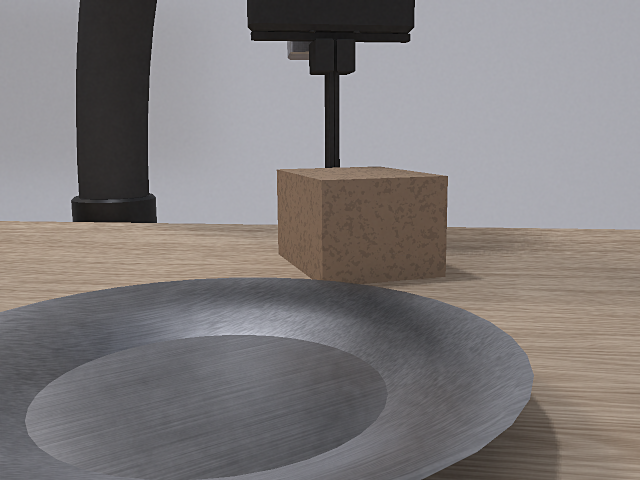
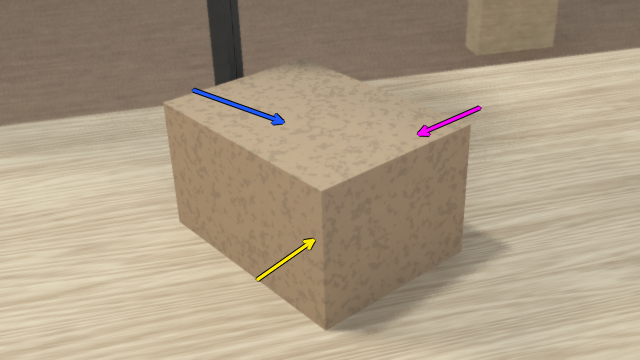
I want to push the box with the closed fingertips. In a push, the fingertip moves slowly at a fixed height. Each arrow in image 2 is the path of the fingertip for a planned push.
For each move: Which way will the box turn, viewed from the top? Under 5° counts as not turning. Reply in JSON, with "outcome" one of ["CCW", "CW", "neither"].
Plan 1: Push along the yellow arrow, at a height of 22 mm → {"outcome": "CCW"}
